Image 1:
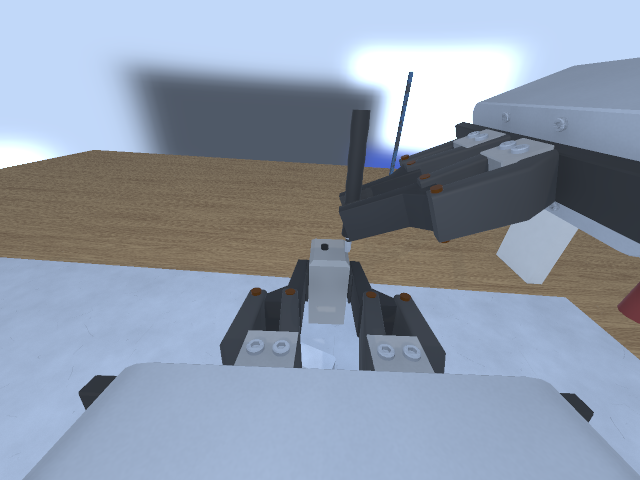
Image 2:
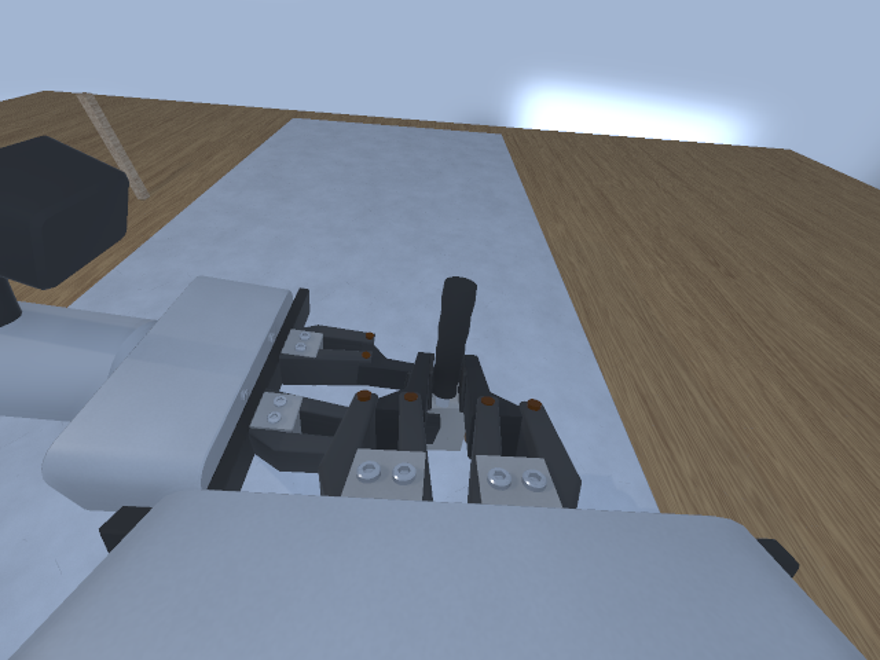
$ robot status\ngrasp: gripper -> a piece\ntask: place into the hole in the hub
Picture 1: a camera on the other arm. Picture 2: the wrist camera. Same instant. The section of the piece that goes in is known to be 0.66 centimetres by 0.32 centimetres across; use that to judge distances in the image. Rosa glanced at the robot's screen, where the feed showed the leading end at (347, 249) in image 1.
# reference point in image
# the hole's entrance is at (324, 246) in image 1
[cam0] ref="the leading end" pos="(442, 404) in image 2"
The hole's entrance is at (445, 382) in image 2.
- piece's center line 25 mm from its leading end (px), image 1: (351, 209)
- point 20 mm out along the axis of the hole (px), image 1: (326, 216)
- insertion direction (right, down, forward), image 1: [-0.03, 0.87, 0.50]
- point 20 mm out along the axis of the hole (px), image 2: (449, 356)
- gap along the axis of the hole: 0 mm
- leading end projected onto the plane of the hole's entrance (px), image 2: (441, 404)
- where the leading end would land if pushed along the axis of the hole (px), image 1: (347, 249)
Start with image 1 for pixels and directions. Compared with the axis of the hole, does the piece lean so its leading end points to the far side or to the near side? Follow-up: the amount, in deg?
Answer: 1° to the near side
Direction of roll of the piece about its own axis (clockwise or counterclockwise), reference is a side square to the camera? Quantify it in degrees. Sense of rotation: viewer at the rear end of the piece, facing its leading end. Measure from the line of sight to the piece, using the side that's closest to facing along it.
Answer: Hard to tell from this view: somewhere between 37° clockwise and 4° counterclockwise. I'd look again from closer, or from another side.
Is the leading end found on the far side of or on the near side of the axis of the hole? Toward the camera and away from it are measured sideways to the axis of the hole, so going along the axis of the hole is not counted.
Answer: near side
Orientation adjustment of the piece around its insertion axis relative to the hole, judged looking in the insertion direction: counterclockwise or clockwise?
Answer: counterclockwise
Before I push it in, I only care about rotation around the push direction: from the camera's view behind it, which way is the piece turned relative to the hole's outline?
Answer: Clockwise
